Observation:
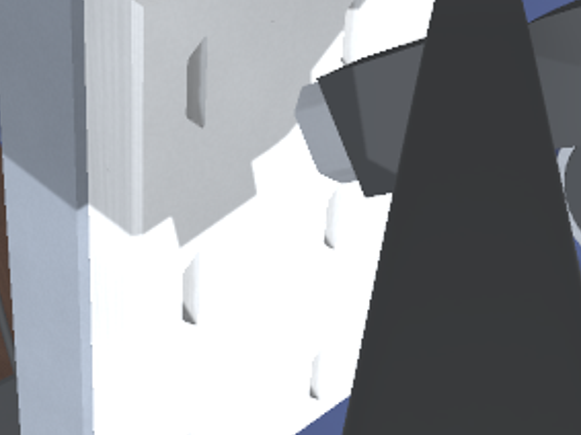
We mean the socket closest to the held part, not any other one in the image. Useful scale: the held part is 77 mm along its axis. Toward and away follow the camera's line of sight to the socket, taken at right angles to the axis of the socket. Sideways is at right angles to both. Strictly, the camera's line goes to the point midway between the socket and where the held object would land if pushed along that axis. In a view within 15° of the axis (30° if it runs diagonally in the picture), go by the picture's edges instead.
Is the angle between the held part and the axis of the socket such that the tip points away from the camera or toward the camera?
away
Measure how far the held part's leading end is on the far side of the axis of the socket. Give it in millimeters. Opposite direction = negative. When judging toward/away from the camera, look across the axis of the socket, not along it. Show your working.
Tip at (313, 139), socket at (196, 85)
Gap along the axis ≈ 23.4 mm
Pushed straight in, it lands at (216, 83)
Its miss has a component of 15.4 px away from the camera
Scale that way ≈ 4.27 px/mm
Offset = 15.4 / 4.27 = 3.6 mm
So: 3.6
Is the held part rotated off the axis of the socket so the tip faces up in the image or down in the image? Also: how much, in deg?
down, 26°
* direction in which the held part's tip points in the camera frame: [-0.73, 0.21, 0.65]
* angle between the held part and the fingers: 66°
